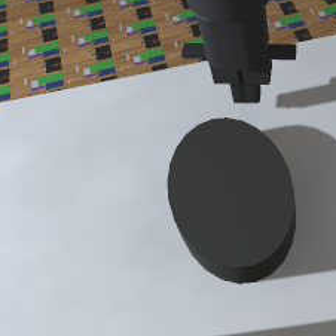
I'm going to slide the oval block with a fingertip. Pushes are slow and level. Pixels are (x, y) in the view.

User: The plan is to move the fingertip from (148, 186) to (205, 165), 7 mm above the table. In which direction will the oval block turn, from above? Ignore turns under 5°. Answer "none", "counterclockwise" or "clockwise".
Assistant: clockwise
